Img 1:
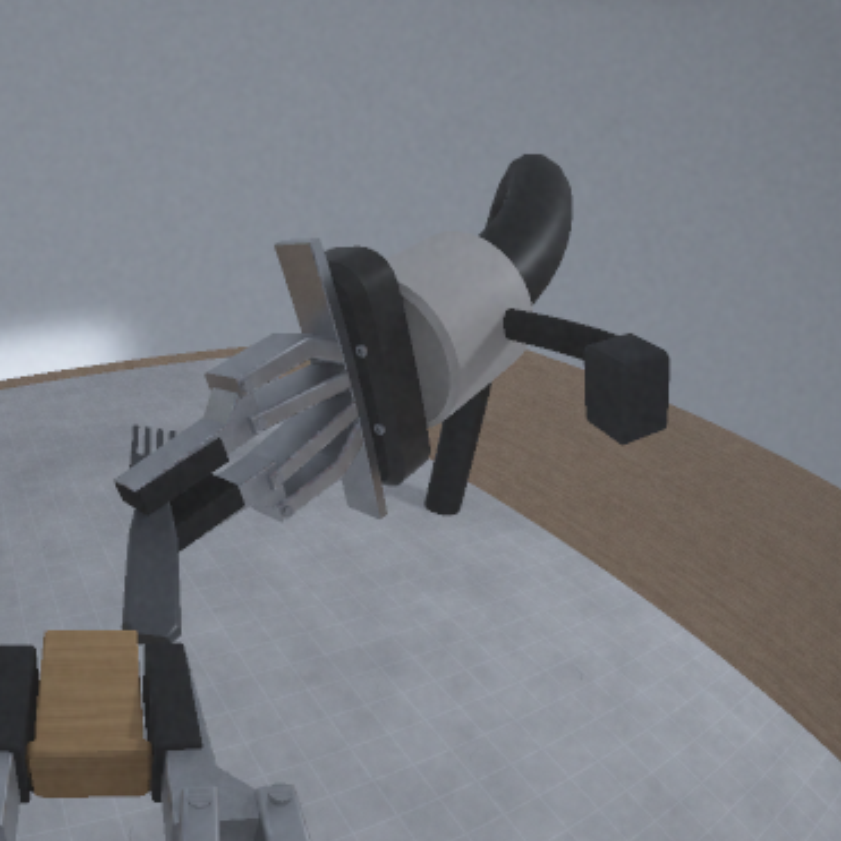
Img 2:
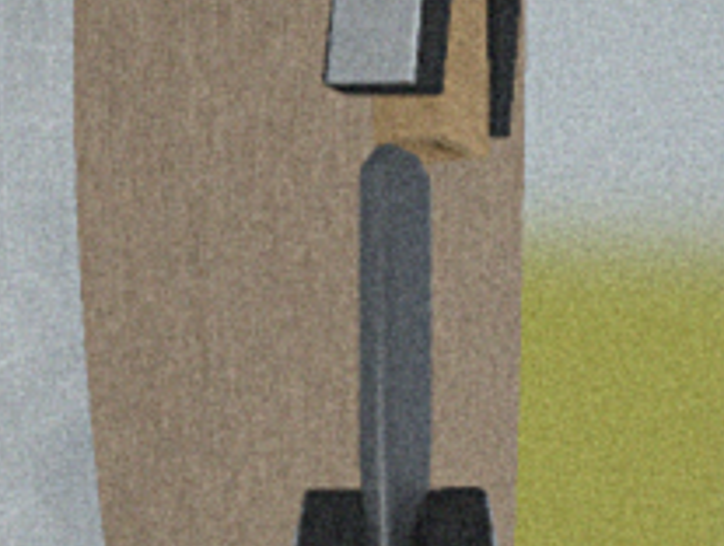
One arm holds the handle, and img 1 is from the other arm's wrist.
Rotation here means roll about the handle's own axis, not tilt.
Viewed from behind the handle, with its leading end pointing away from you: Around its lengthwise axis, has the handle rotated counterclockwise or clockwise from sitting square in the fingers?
Counterclockwise
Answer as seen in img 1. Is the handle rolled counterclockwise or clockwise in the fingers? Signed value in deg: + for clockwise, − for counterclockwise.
+30
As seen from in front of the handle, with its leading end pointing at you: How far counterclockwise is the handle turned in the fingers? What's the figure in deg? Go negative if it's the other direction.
-30
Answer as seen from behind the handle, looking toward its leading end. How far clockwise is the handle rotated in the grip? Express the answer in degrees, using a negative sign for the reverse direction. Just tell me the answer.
-30
